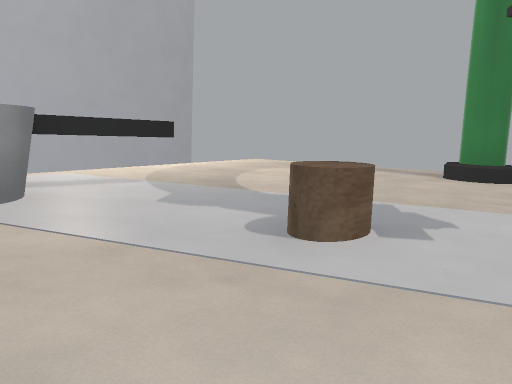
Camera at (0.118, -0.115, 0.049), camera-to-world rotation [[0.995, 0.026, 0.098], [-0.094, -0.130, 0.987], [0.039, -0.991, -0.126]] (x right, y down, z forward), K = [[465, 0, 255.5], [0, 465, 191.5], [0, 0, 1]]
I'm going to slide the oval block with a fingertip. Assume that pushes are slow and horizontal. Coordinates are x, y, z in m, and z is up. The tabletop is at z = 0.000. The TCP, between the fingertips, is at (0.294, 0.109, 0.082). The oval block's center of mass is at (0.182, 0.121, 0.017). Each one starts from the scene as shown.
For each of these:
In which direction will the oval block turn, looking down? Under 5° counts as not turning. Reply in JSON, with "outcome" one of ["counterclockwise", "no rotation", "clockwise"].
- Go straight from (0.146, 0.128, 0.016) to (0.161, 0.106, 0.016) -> {"outcome": "counterclockwise"}
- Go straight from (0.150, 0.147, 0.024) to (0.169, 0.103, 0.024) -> {"outcome": "counterclockwise"}
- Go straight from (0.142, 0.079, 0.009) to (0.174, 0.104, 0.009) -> {"outcome": "counterclockwise"}
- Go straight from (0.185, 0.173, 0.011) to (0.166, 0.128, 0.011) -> {"outcome": "counterclockwise"}
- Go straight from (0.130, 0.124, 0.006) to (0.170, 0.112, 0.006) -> {"outcome": "counterclockwise"}
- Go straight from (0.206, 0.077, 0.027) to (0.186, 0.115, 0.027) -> {"outcome": "no rotation"}
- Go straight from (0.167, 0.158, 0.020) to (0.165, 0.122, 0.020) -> {"outcome": "counterclockwise"}
